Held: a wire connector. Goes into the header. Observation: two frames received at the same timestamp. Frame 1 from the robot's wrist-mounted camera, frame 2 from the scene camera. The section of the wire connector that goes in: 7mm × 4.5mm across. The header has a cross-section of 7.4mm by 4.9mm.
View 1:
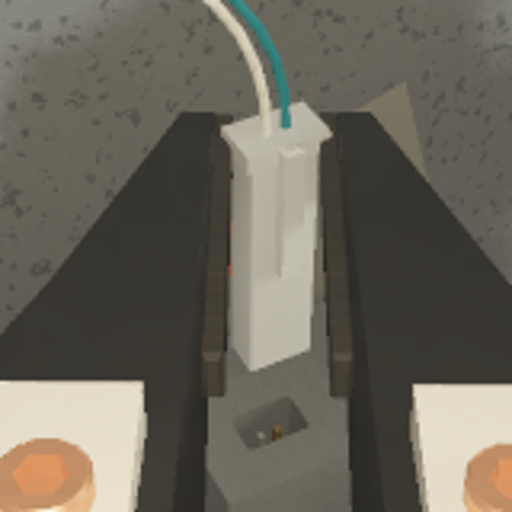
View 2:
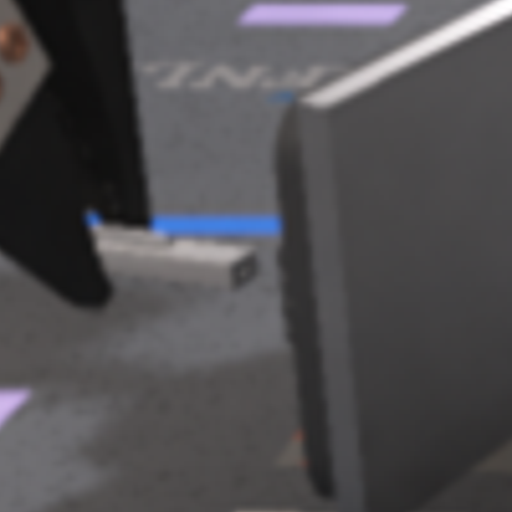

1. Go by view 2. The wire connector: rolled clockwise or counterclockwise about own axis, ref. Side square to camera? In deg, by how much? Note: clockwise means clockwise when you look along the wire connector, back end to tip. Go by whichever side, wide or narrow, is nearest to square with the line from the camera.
Hard to tell from this view: probably between 41.0° clockwise and 7.0° counterclockwise. I'd look again from closer, or from another side.

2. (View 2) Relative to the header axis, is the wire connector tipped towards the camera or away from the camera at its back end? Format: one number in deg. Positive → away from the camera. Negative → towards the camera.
0.0

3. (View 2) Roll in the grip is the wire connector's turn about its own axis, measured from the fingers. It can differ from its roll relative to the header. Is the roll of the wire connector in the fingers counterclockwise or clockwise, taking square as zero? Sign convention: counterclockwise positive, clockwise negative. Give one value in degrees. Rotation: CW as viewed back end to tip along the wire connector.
28.7
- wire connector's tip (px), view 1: (270,347)
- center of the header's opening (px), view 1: (269,422)
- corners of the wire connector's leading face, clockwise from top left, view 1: (229,344), (289,321), (311,350), (250,374)
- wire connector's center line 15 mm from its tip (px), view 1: (273,238)
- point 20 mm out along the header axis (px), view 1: (272,287)
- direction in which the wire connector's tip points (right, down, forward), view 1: [0.02, 0.81, 0.58]
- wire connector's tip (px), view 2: (246,270)
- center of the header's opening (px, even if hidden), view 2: (311,277)
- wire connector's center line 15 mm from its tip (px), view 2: (161,259)
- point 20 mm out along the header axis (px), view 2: (197,263)
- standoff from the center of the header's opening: 11 mm
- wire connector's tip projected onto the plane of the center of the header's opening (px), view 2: (311,278)
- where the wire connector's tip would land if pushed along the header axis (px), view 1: (268,421)

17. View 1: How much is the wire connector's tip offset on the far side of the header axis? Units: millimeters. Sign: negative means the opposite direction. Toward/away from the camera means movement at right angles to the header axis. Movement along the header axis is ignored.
0
